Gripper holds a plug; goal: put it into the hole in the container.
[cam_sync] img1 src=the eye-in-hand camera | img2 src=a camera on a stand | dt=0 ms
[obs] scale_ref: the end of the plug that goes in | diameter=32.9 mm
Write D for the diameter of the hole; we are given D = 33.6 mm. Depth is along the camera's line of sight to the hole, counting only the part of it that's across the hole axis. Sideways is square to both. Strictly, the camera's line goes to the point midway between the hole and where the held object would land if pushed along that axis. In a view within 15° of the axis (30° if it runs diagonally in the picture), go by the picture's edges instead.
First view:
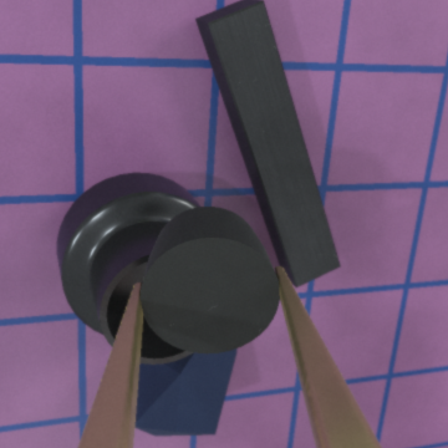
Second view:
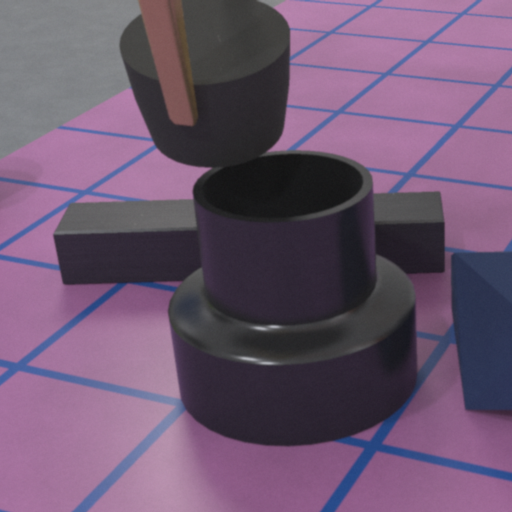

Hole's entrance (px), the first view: (163, 309)
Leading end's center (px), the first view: (207, 252)
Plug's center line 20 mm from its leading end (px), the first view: (210, 293)
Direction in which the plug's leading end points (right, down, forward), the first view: [-0.06, -0.47, 0.88]
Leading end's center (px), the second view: (218, 127)
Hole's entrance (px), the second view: (283, 183)
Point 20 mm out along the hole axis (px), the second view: (275, 91)
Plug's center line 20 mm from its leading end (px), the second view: (206, 47)
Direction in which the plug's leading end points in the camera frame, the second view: [0.00, 0.70, 0.71]
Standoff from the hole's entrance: 6.4 mm
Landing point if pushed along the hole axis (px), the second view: (221, 154)
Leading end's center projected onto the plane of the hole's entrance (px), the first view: (200, 243)

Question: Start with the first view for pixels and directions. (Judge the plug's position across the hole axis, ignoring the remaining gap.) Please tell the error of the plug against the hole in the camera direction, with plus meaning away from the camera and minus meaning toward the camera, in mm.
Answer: -13.3 mm

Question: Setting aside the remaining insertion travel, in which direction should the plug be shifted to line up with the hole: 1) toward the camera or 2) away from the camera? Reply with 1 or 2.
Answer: 2

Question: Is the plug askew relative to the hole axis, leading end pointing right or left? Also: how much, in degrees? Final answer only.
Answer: Right, 15 degrees

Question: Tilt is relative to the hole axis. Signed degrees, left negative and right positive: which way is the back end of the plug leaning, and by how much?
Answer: -15°
